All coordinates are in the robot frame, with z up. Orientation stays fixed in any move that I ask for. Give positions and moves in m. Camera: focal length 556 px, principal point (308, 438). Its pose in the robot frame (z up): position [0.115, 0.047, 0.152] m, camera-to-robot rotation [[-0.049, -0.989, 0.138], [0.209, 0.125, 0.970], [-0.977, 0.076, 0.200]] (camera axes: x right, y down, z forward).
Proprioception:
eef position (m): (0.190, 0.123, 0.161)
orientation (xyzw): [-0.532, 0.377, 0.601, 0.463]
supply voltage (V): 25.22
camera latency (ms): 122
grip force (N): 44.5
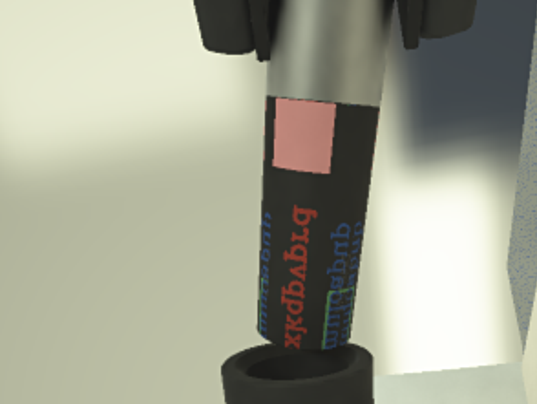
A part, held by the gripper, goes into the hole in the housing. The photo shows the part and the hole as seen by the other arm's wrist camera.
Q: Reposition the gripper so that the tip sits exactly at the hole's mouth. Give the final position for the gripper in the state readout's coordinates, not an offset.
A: (0.184, 0.119, 0.162)
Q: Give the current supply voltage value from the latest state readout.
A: 25.22 V
